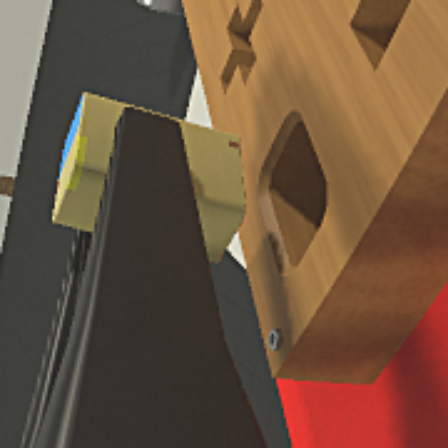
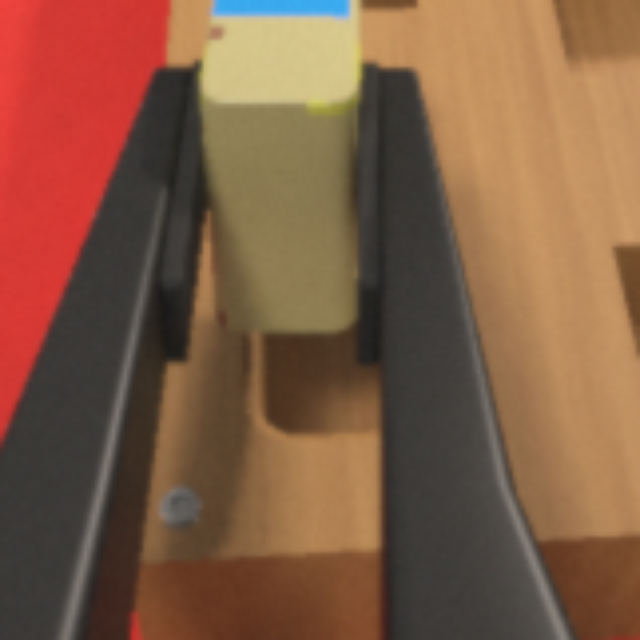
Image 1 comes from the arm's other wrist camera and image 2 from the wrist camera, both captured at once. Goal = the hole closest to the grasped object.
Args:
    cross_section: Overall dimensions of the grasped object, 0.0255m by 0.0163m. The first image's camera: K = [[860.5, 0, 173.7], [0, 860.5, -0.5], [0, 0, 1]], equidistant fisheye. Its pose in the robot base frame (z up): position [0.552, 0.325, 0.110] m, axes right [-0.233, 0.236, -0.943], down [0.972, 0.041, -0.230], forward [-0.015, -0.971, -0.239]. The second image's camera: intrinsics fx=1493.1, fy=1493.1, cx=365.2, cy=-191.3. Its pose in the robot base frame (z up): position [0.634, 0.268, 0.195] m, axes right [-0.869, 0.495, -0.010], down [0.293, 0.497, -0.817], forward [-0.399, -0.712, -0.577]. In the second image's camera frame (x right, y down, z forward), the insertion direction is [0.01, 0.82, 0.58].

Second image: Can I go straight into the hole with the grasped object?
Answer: No. Swing the grasped object's tail end 6° to the near side, pivoting on its leading end. Twist it 3° counterclockwise, as seen from its tail end. Move the grasped object 5.8 mm right and 1.8 mm to the near side. Then guide it straight in.
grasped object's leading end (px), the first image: (228, 198)
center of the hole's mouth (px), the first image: (289, 191)
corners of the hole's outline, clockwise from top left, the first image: (293, 109), (327, 202), (285, 277), (258, 182)
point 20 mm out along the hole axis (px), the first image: (197, 174)
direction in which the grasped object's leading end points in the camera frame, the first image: [0.94, 0.29, 0.16]
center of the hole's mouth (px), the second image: (340, 314)
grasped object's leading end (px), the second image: (289, 248)
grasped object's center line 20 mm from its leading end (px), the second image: (286, 119)
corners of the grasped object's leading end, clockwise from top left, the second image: (230, 172), (358, 173), (357, 333), (211, 332)
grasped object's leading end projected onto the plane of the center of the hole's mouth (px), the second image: (293, 305)
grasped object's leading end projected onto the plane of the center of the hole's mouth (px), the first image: (277, 206)
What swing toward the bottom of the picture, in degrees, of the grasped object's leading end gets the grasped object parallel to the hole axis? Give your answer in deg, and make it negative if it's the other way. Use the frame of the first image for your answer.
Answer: -4
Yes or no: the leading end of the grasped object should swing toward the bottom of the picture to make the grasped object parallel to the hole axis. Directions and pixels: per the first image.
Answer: no
